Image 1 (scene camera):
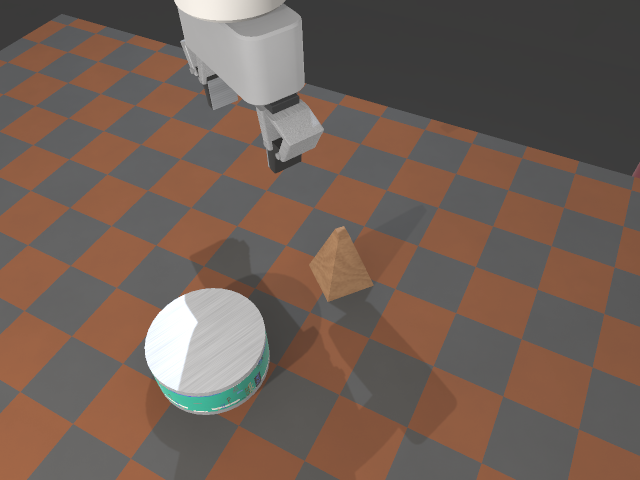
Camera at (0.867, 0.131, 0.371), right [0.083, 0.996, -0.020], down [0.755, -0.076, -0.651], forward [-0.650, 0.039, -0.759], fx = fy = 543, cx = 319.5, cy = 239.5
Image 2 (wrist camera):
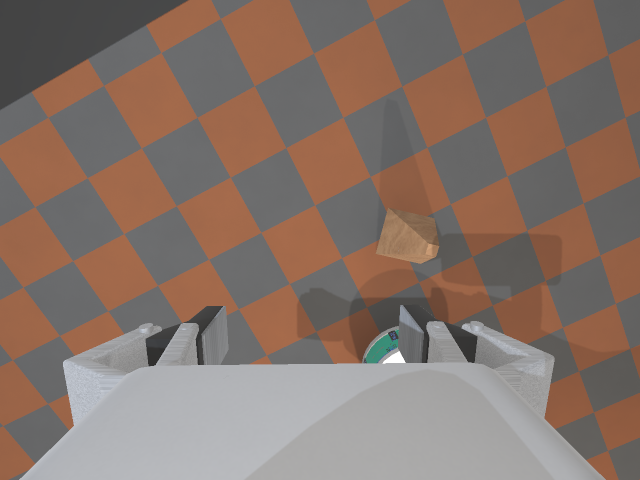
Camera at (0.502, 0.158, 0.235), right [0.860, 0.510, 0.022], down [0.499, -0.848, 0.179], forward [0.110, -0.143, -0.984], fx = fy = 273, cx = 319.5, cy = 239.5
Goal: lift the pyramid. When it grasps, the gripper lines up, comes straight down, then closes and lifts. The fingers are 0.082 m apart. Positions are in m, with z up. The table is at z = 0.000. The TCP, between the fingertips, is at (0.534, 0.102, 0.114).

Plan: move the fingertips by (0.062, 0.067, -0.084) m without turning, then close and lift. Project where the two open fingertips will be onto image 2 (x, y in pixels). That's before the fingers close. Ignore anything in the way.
(374, 241) and (479, 241)

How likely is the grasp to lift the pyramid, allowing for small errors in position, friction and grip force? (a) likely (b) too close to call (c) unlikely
a

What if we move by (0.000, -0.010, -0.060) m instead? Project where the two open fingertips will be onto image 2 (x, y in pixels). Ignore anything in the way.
(247, 296) and (364, 296)

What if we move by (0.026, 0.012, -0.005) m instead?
(288, 328) and (452, 327)

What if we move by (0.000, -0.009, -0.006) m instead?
(222, 336) and (384, 335)

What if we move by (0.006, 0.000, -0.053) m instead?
(260, 292) and (382, 292)

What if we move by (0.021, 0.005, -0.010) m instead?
(273, 329) and (430, 327)

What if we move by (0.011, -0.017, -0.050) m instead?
(253, 318) and (375, 317)

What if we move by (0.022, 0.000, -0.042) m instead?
(278, 310) and (406, 310)

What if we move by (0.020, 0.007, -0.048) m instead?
(282, 297) and (407, 297)
